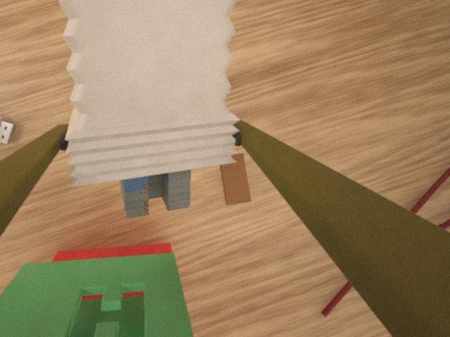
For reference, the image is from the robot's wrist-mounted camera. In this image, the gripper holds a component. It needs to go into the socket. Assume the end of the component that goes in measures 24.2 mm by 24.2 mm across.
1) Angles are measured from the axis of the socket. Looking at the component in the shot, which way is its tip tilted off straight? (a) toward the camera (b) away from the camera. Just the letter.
b
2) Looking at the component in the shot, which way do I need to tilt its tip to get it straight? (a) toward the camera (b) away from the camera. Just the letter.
a
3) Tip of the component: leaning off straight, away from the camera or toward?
Away
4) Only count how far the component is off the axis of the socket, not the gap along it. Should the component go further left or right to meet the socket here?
left
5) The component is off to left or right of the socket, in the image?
Right
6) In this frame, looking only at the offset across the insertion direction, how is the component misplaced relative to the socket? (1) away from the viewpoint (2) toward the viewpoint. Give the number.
1
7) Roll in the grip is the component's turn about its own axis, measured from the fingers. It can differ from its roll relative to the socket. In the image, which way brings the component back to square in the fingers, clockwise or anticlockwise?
clockwise
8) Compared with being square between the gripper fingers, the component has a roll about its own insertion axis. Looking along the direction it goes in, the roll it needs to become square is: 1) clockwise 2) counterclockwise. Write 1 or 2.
1
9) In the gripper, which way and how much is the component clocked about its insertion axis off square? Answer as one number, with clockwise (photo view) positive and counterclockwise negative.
-12°
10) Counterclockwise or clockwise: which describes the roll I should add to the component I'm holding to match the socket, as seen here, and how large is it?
Clockwise, 10°.
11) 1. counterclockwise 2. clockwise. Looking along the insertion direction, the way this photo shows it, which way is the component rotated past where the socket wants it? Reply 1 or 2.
1
